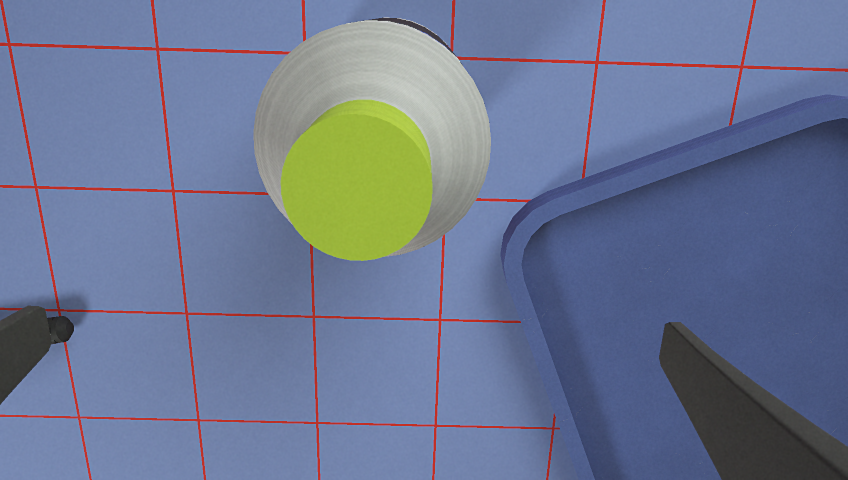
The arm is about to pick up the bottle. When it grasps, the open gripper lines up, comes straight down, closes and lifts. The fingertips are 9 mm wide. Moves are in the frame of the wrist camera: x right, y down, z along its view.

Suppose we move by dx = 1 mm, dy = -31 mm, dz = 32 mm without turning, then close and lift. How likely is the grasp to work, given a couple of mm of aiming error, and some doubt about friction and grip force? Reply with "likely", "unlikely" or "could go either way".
likely

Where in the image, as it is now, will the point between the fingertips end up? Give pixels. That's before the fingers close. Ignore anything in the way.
(375, 177)

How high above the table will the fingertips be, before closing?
103 mm

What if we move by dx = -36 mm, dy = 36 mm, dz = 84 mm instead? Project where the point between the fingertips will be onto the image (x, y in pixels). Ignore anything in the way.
(269, 409)

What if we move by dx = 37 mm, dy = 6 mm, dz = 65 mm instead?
(512, 321)
